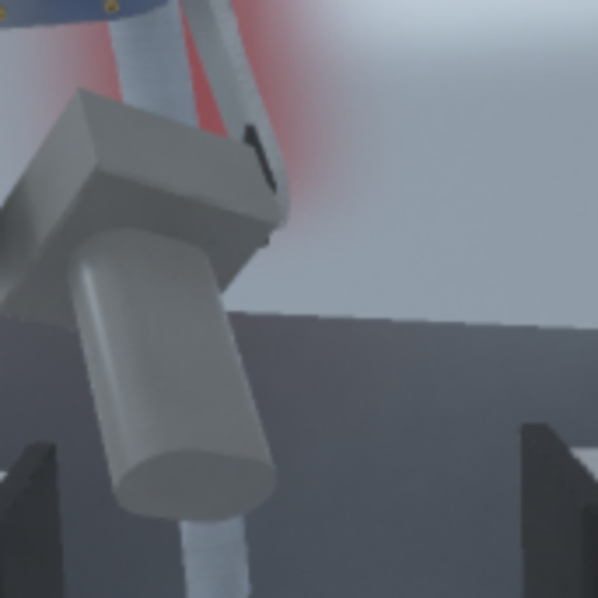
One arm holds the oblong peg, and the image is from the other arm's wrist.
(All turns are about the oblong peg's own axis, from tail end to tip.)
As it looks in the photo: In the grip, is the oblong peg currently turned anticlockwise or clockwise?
Clockwise
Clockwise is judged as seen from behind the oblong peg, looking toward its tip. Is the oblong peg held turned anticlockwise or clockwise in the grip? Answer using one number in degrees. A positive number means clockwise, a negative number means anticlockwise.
-29
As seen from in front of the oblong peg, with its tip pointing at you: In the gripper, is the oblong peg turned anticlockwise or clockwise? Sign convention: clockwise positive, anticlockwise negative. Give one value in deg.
+29
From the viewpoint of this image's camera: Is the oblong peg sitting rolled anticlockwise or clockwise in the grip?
Clockwise
